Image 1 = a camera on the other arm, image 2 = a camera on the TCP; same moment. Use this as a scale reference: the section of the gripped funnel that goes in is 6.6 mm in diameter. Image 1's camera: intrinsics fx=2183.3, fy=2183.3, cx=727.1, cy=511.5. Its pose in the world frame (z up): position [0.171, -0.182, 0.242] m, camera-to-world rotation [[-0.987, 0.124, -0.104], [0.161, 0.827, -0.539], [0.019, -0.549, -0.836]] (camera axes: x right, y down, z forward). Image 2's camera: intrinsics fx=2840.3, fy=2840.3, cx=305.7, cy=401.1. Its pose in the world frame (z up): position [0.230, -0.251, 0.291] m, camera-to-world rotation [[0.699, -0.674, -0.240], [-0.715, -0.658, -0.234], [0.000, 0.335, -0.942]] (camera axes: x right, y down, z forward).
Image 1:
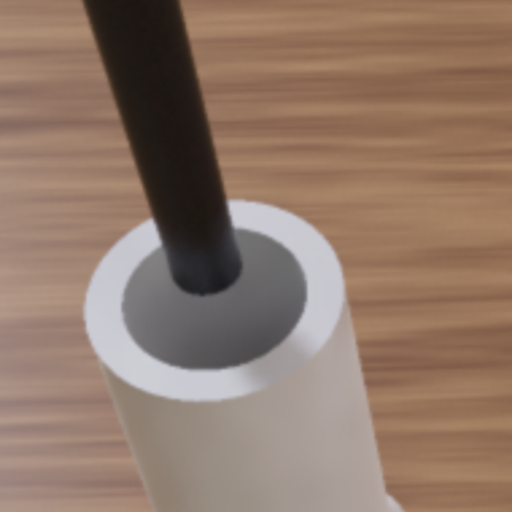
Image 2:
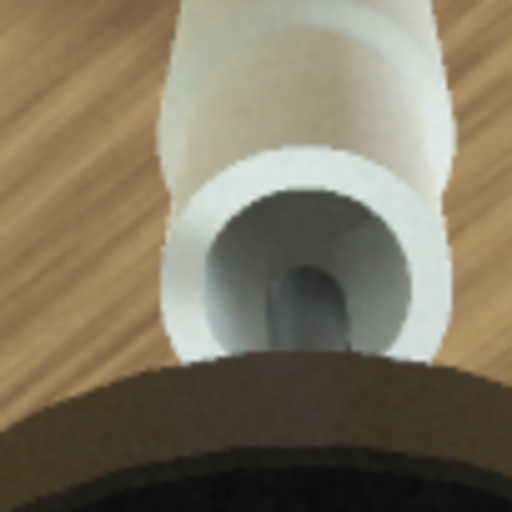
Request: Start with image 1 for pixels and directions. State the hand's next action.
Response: It's lined up and straight, so slide it straight in.
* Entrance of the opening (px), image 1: (214, 297)
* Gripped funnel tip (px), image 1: (206, 268)
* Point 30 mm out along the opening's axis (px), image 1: (132, 2)
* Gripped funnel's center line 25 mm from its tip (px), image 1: (137, 20)
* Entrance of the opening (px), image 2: (306, 289)
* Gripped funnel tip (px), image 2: (306, 305)
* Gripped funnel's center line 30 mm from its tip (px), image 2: (306, 470)
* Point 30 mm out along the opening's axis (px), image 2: (306, 449)
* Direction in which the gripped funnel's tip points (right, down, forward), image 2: [0.00, -0.34, 0.94]
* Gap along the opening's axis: 3 mm
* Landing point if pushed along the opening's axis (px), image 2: (306, 289)
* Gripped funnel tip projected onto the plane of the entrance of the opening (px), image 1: (214, 297)

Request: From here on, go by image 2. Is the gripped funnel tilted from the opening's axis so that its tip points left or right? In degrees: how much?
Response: 0 deg
